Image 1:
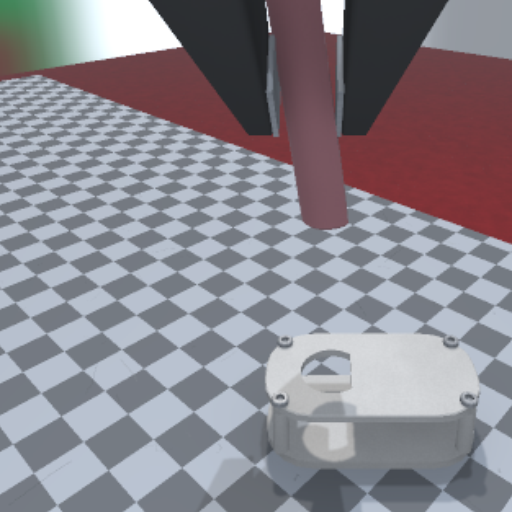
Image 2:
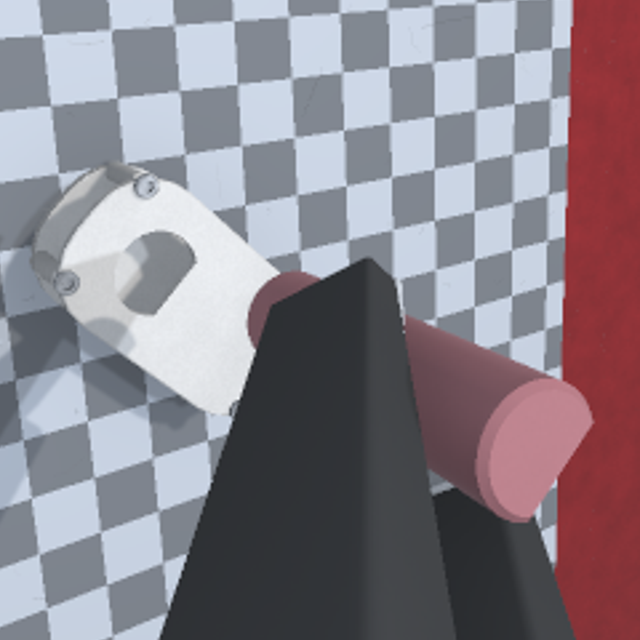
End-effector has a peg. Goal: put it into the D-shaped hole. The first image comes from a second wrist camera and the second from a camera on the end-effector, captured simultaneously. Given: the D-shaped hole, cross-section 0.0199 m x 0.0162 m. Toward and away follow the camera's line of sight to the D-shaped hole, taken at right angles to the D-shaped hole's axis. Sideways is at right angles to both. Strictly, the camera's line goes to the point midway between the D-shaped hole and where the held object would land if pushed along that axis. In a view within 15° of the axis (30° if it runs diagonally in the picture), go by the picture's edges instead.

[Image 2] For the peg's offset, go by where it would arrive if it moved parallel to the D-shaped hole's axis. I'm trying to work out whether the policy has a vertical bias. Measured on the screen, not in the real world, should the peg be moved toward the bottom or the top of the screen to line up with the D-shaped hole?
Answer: Bottom
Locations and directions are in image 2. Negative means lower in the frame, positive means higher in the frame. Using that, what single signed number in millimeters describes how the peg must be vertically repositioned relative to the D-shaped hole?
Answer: -6.6 mm
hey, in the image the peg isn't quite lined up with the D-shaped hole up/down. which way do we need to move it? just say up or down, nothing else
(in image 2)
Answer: down
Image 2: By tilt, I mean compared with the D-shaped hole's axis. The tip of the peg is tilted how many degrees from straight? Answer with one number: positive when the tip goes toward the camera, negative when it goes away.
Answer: -7.5°
